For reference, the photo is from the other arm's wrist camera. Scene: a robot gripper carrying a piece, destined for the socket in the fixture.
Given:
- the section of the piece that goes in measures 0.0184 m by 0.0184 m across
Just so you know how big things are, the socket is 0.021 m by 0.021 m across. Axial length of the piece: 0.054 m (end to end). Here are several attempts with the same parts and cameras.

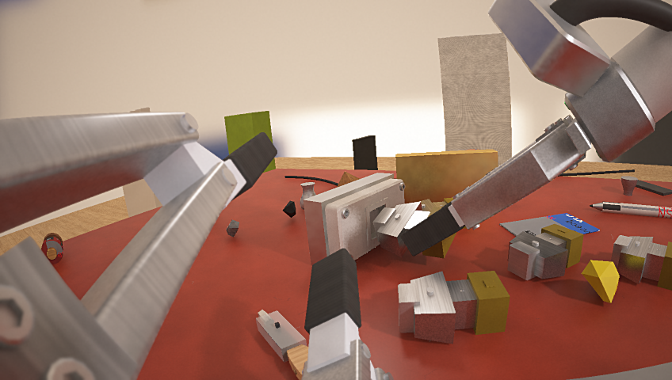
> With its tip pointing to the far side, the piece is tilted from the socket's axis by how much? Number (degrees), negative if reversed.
-3

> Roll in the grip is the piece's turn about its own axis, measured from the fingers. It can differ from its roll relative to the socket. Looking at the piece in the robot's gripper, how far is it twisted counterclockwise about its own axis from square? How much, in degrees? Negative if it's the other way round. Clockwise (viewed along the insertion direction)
+18

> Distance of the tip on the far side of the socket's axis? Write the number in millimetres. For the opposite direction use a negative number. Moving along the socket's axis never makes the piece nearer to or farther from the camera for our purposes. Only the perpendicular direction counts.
-3.7

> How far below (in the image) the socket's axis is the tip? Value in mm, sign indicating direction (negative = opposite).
+1.8

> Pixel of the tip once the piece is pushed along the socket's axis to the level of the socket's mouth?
x=375, y=223

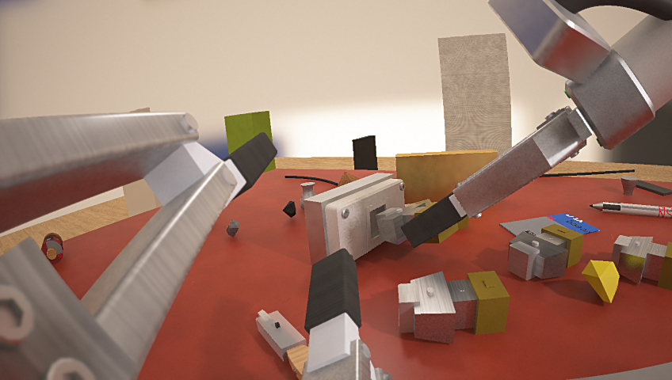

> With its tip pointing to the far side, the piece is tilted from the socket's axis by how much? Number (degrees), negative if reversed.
+9

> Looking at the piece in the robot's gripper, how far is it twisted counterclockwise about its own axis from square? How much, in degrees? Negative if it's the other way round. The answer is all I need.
0

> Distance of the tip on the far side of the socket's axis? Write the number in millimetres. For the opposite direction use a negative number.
+1.8

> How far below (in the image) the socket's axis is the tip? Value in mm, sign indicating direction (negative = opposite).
+0.3

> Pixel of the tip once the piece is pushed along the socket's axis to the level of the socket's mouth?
x=380, y=222

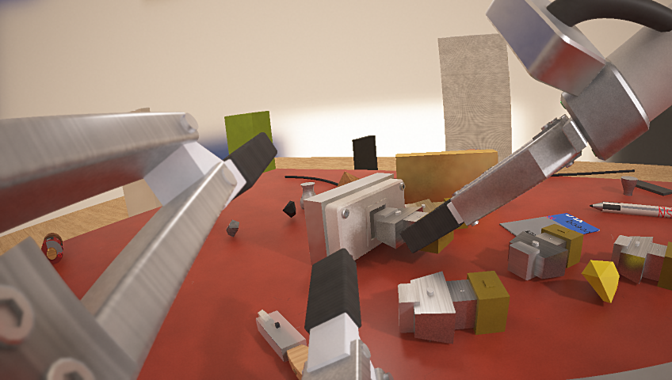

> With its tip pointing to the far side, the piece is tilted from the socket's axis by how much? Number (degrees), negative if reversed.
0

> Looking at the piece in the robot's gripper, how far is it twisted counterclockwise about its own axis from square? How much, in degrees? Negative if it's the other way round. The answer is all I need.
0

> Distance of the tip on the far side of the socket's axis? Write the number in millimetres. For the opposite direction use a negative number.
0.0

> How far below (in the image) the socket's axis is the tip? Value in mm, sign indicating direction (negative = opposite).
0.0

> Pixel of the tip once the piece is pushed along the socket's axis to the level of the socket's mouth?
x=378, y=221

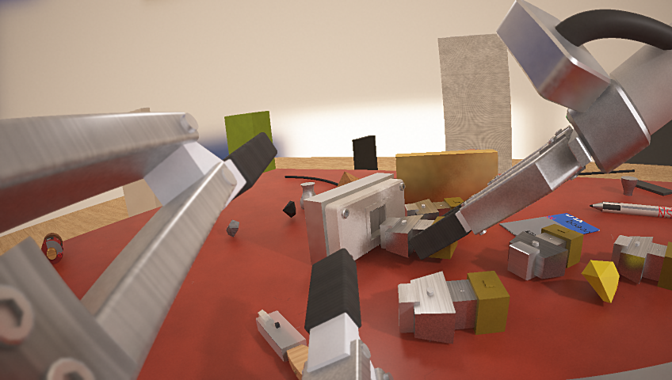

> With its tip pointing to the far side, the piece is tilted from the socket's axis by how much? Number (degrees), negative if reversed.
-10

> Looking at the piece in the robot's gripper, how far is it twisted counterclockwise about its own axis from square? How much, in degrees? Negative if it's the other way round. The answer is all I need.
0

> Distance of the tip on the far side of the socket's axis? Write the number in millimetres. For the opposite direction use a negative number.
+3.6

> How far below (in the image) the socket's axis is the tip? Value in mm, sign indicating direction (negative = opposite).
+7.2

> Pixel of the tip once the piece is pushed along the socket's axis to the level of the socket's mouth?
x=379, y=231

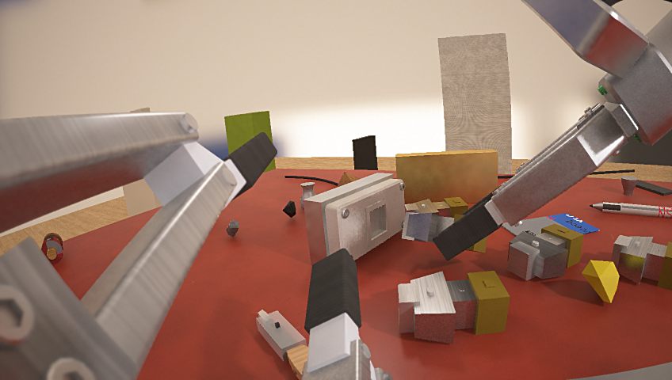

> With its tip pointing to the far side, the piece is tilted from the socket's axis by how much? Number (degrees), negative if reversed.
+1

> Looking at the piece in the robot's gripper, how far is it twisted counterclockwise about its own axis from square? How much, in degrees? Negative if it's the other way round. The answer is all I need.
-26

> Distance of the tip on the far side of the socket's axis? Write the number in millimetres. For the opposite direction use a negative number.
-4.3

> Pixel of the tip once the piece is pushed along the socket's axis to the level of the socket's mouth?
x=375, y=221

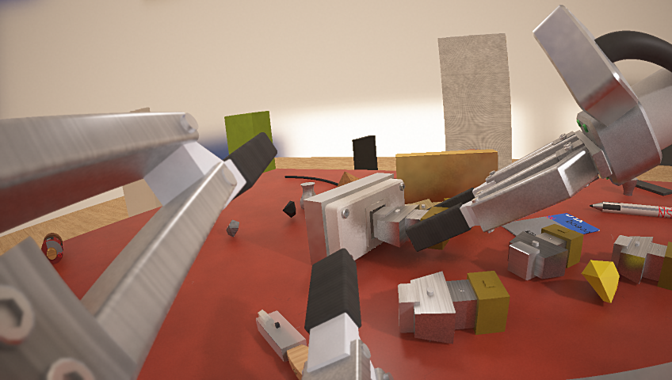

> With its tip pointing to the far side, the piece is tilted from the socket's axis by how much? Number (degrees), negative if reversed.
-7

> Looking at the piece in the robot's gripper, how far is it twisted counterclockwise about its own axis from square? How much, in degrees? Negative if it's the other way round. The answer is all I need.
-1

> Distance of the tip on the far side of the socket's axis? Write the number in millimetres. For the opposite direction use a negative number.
-2.7

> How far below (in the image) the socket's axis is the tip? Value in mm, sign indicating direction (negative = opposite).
-0.1

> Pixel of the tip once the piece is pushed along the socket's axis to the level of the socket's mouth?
x=376, y=221

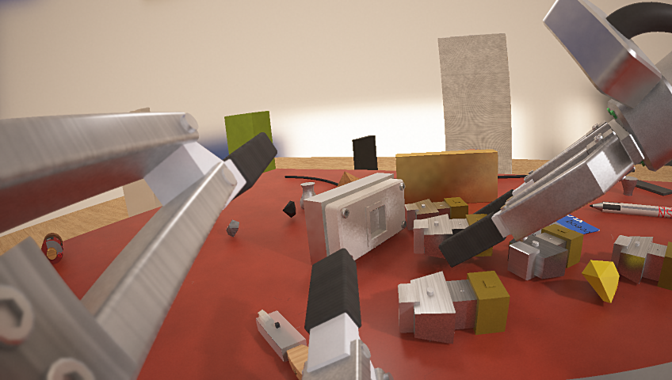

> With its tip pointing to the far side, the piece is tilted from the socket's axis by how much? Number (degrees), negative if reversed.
-25

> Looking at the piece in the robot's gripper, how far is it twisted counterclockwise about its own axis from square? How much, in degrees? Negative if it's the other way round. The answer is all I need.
-2

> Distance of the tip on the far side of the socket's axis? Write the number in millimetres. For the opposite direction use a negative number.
-4.2

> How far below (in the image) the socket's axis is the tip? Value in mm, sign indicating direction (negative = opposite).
+6.4

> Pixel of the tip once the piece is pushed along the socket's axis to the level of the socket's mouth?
x=374, y=229

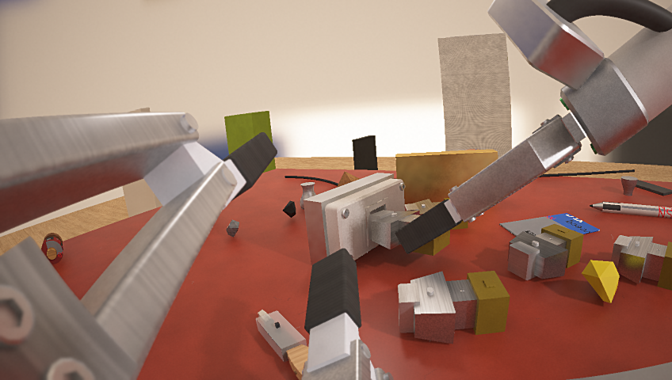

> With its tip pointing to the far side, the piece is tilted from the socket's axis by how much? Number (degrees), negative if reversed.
0

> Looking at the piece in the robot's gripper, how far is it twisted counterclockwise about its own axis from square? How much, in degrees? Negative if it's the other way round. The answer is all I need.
0

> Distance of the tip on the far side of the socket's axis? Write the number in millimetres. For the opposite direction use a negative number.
-5.2

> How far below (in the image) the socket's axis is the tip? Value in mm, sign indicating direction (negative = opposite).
+2.2

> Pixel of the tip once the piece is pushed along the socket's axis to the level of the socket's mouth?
x=374, y=224
